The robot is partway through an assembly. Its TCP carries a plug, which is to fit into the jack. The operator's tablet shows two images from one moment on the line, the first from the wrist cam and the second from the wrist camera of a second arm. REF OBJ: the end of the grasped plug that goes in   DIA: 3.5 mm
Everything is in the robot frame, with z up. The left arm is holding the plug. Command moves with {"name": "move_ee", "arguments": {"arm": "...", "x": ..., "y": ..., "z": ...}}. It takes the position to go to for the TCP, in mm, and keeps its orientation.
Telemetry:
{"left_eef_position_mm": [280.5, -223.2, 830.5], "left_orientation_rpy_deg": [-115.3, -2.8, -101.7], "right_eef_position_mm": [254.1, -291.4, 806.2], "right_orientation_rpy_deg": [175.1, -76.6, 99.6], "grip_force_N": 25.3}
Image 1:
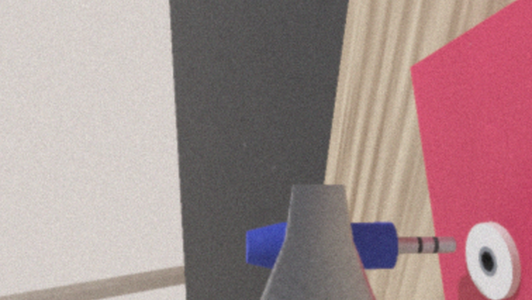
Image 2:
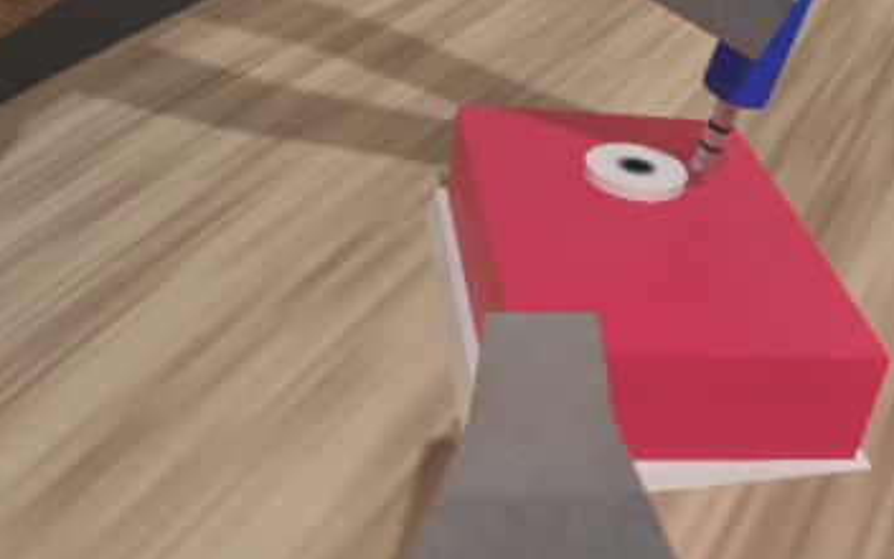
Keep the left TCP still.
{"name": "move_ee", "arguments": {"arm": "left", "x": 280.5, "y": -223.2, "z": 830.5}}
